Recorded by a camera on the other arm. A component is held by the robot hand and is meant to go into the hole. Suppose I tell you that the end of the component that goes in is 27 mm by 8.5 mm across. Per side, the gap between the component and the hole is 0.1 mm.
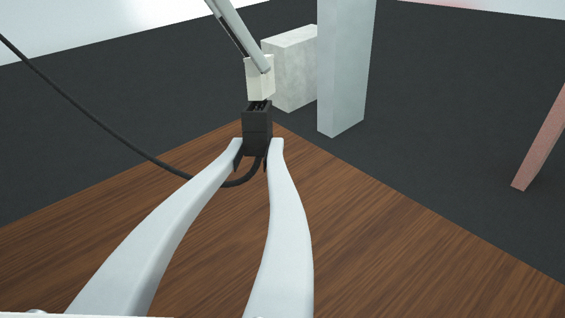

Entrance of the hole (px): [257, 105]
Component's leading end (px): [262, 96]
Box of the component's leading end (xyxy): [248, 92, 275, 101]
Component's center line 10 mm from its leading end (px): [261, 79]
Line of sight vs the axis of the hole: 79°
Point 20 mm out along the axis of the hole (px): [255, 67]
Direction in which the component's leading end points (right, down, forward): [0.06, 0.93, 0.37]
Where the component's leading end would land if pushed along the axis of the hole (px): [262, 99]
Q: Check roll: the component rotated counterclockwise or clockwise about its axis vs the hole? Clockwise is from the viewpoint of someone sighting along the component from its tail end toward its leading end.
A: Clockwise
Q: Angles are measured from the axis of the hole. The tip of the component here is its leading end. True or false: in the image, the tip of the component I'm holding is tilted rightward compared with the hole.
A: True
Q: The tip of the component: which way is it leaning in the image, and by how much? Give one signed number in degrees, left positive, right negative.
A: -2°
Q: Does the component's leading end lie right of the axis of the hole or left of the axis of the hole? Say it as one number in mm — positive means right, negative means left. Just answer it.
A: 3
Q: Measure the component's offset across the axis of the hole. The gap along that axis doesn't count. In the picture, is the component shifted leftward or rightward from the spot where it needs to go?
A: It's shifted rightward.
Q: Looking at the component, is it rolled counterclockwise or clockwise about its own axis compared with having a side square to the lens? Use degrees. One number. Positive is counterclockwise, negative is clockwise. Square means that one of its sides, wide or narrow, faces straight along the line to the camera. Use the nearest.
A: -19
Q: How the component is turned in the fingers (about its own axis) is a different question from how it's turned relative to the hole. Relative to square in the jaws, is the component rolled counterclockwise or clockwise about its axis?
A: Clockwise
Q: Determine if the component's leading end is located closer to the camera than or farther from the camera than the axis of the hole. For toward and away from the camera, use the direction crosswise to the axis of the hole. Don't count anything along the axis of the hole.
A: Farther
